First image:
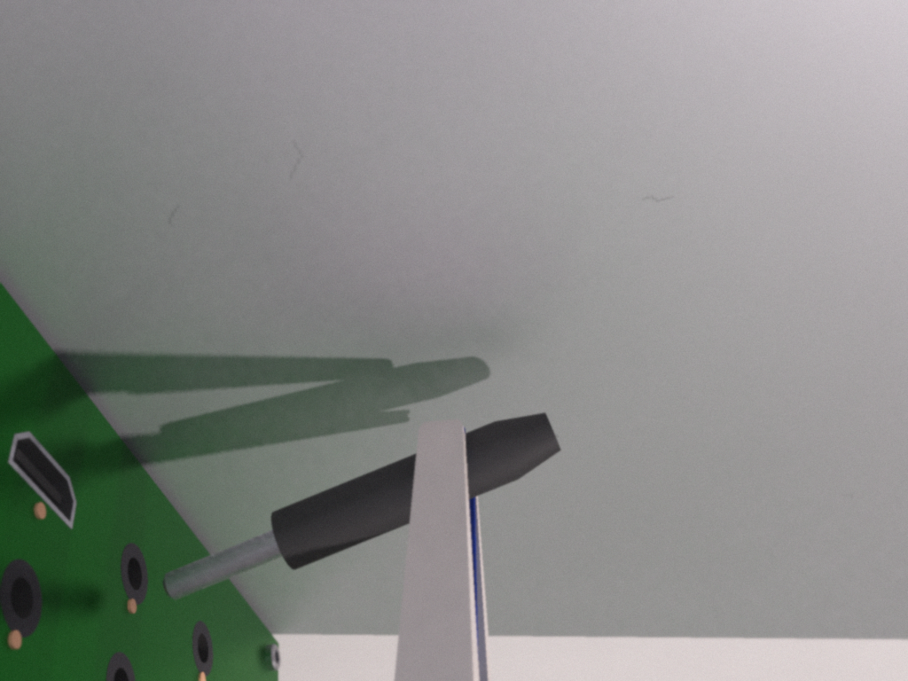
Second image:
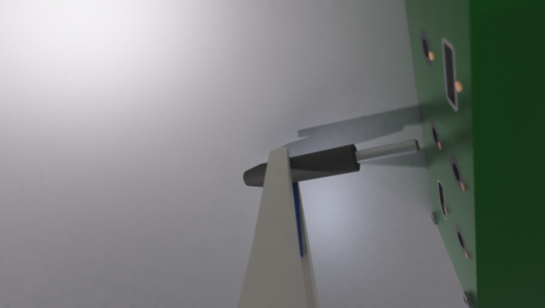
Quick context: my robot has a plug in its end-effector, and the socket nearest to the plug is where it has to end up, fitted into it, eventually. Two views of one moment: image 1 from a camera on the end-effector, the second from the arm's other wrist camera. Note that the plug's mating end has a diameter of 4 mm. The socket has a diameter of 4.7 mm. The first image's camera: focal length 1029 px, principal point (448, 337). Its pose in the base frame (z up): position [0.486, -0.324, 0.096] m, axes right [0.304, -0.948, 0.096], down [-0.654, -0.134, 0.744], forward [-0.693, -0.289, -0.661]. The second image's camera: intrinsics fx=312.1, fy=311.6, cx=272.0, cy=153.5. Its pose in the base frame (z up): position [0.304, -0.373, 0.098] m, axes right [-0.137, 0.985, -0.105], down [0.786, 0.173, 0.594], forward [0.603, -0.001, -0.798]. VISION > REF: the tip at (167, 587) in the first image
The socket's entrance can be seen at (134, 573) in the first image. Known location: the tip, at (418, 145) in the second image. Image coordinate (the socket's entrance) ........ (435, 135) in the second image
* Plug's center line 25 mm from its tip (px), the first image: (330, 521)
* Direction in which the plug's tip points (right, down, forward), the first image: [-0.92, 0.38, 0.04]
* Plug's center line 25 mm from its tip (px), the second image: (334, 161)
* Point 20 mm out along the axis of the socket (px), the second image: (364, 151)
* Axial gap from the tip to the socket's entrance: 5.2 mm
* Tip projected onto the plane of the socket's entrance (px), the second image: (438, 140)
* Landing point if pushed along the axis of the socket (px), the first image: (132, 594)
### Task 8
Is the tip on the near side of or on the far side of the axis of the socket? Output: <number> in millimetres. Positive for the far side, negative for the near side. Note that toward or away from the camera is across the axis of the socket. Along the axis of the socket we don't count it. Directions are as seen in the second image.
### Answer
-2.7
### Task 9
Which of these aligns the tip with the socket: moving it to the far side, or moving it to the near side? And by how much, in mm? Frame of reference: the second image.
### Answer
2.7 mm to the far side
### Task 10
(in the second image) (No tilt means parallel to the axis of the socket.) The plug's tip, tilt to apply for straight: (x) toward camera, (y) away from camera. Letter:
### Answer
y
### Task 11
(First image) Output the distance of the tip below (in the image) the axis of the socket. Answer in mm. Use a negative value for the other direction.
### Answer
2.8
